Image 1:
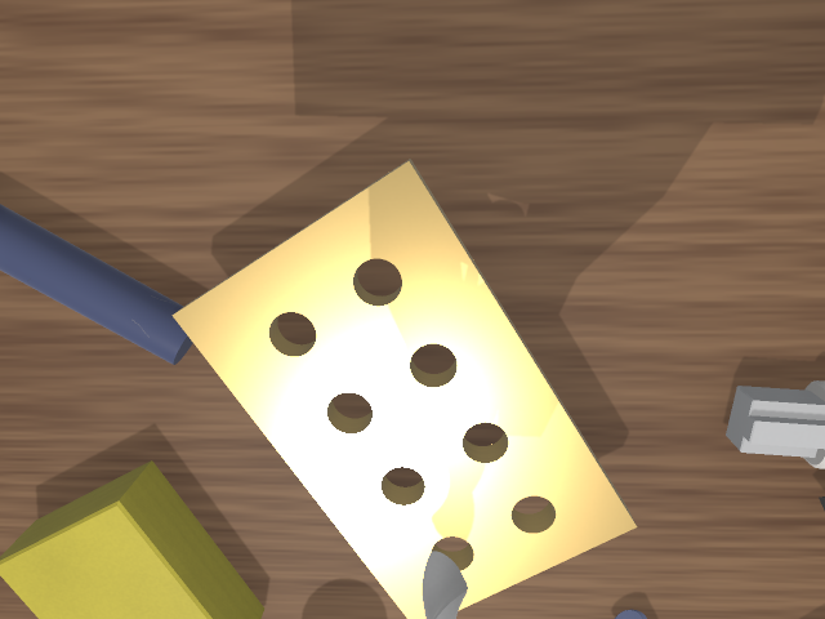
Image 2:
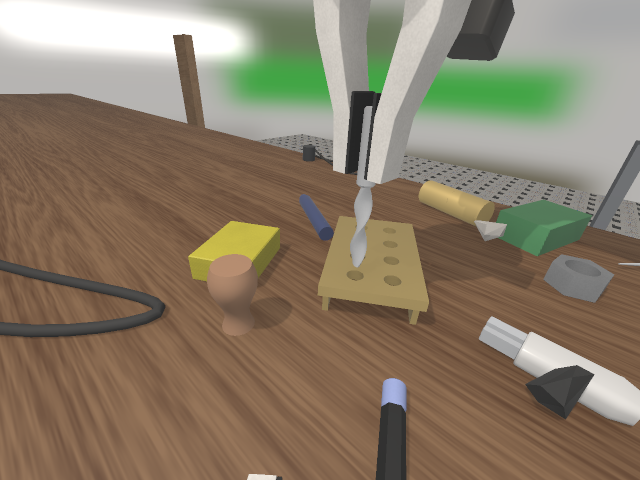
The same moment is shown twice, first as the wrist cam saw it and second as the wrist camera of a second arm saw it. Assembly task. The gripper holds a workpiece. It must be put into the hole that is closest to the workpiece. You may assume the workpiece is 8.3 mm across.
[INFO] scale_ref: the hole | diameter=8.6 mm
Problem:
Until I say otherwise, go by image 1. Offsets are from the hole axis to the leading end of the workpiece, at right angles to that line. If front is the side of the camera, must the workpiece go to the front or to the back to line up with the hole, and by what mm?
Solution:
To the back, 2.0 mm.
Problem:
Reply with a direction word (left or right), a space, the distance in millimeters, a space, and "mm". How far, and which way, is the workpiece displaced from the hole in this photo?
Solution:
left 1.4 mm
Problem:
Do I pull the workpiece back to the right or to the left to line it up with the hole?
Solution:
right
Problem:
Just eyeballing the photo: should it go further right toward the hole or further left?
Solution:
It should go further right.
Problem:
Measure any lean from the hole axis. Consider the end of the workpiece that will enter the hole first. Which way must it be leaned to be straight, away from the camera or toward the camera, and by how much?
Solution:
Toward the camera, 4°
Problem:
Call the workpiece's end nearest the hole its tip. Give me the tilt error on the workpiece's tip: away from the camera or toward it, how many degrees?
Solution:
Away from the camera, 4°
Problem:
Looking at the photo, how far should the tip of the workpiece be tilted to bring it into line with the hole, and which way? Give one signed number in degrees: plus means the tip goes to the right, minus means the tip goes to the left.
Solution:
-2°
